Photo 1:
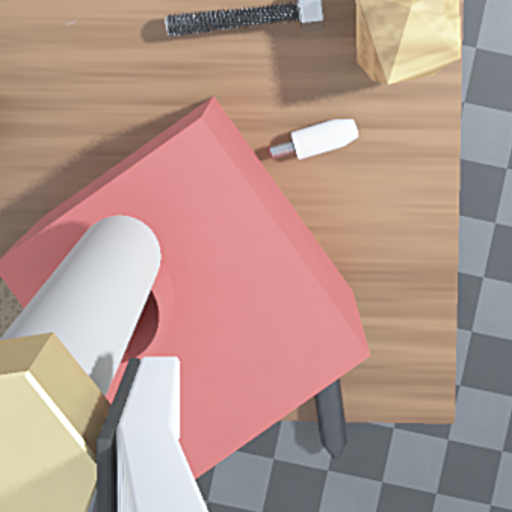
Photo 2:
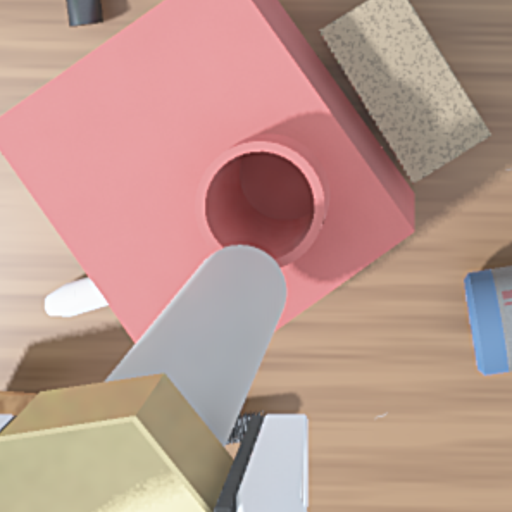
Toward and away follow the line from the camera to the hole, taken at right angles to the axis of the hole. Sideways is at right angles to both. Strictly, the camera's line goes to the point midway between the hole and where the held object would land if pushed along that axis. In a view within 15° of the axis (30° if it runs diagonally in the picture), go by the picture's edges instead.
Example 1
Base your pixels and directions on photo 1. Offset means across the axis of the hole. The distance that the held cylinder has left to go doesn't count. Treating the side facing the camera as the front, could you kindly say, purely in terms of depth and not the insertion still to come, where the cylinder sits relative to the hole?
In front of it
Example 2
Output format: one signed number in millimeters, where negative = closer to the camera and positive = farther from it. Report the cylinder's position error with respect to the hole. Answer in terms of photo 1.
-22
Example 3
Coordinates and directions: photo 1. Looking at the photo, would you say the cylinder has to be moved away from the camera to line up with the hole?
Yes
